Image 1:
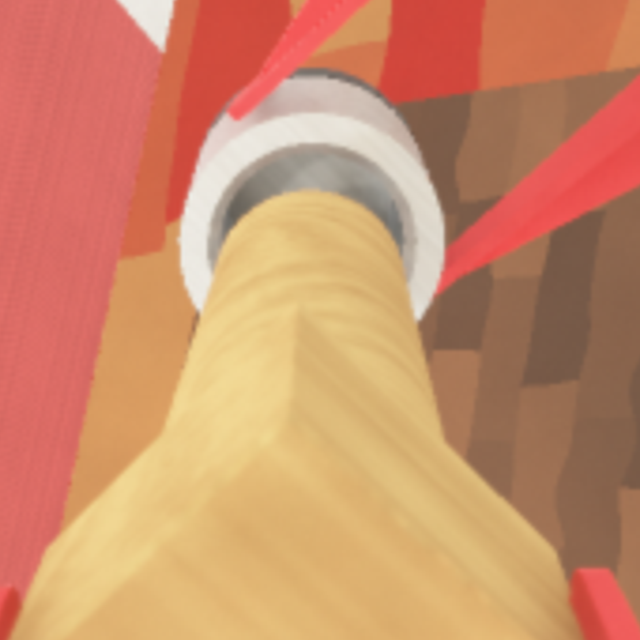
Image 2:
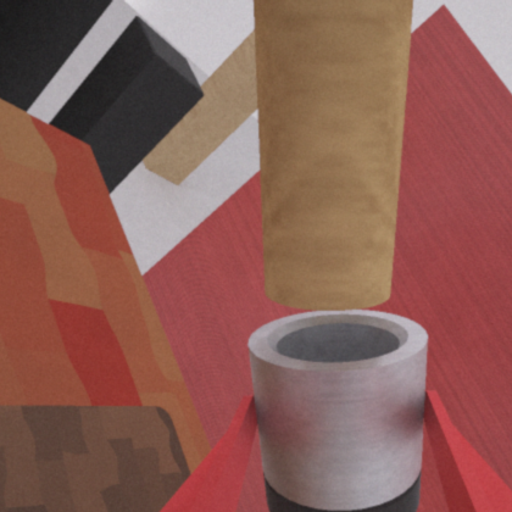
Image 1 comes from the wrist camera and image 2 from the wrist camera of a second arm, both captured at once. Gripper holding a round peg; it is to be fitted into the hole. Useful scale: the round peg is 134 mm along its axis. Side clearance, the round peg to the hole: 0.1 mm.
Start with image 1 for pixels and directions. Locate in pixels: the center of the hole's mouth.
(311,249)

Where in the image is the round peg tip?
(309,286)

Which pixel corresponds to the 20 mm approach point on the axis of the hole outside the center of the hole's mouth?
(313,284)

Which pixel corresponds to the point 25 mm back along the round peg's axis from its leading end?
(307,327)

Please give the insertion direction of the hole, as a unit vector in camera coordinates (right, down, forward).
[0.02, -0.45, 0.89]

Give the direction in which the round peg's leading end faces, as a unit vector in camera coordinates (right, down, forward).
[0.04, -0.39, 0.92]

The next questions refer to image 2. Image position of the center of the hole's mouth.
(337,335)

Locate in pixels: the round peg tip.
(327,291)

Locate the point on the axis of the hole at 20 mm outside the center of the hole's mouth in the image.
(334,252)

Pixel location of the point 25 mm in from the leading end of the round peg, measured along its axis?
(329,180)

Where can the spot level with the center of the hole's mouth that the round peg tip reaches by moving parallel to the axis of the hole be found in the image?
(329,331)

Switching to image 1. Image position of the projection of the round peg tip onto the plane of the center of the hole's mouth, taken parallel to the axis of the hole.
(308,268)

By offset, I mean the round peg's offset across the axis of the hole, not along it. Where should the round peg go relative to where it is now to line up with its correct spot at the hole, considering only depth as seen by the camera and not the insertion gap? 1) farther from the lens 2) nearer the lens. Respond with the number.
2

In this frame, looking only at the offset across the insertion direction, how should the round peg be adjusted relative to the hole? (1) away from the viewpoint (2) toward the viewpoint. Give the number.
2

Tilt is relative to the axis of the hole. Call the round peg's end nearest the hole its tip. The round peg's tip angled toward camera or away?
away

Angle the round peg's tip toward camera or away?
toward

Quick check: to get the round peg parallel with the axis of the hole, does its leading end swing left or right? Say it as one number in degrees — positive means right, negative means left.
-1

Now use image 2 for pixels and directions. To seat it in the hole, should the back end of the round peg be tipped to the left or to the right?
left

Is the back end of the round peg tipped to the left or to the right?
right

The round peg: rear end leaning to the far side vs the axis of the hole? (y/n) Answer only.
no
